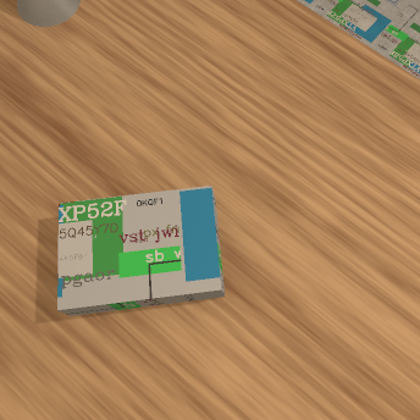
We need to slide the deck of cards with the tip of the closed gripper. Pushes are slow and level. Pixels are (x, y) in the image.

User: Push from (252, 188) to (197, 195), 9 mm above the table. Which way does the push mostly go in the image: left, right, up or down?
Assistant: left

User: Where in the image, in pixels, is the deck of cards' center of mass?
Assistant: (142, 250)

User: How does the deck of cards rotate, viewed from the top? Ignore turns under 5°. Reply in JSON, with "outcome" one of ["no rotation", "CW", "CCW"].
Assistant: {"outcome": "CCW"}
